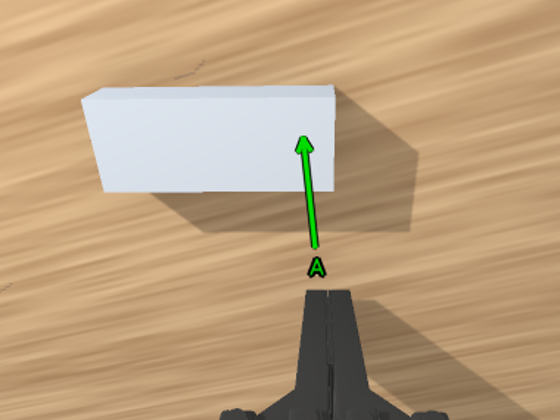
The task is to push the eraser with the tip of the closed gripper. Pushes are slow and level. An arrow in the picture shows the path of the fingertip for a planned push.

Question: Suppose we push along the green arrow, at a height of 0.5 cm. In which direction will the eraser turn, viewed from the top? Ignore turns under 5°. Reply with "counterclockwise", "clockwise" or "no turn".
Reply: counterclockwise
